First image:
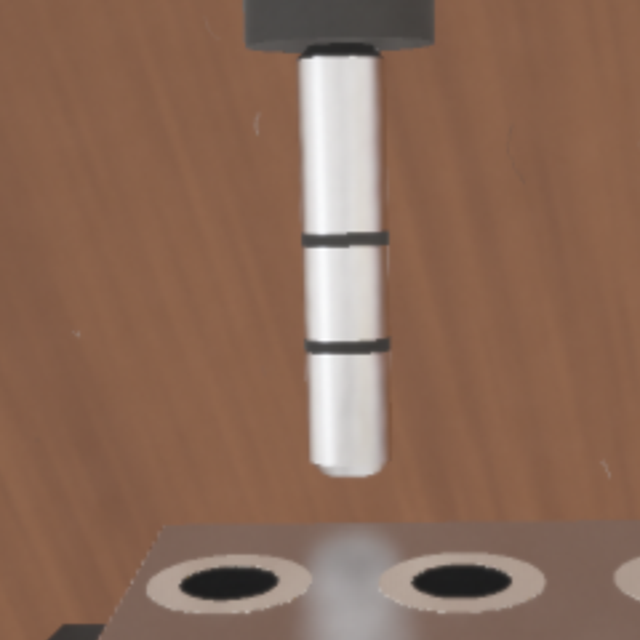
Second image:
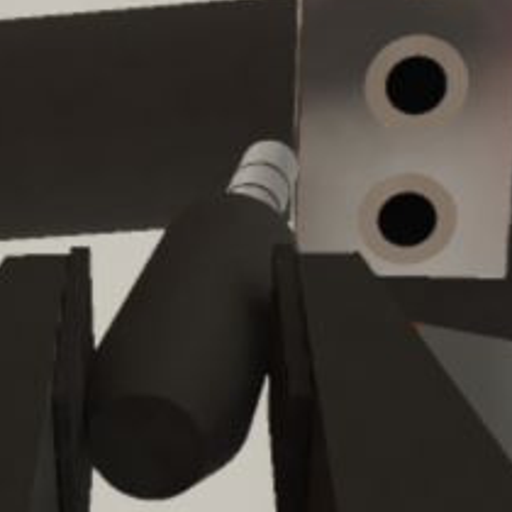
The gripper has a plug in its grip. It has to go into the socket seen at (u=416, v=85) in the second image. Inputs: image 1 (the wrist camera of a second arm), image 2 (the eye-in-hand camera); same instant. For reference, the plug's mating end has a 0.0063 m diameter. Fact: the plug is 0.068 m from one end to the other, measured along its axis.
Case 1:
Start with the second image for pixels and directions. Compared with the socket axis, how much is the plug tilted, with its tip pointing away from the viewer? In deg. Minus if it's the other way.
1
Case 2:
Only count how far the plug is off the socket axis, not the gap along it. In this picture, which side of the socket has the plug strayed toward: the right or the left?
It has strayed toward the left.
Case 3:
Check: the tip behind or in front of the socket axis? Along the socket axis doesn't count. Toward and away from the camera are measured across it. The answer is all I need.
behind
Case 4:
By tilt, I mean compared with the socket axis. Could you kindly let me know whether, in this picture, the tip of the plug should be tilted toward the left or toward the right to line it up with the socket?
The tip should be tilted toward the left.
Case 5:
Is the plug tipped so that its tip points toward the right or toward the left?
Its tip points toward the right.
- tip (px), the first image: [350, 471]
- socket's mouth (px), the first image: [461, 581]
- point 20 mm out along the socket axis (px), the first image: [459, 279]
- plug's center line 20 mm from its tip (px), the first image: [343, 195]
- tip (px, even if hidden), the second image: [271, 165]
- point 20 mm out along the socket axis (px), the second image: [432, 136]
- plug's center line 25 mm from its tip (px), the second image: [237, 240]
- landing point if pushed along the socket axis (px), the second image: [271, 157]
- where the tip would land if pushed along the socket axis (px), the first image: [352, 509]
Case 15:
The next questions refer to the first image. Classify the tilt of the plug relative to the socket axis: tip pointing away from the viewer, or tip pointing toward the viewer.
toward
